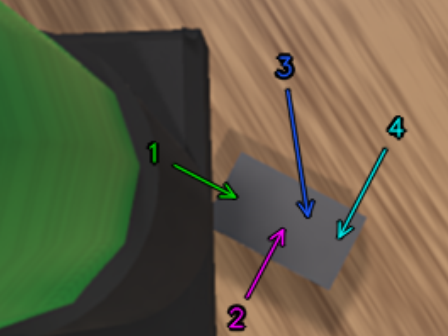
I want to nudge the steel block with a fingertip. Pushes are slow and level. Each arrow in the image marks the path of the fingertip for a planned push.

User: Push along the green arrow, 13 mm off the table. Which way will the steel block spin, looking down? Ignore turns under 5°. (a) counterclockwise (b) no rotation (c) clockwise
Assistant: b
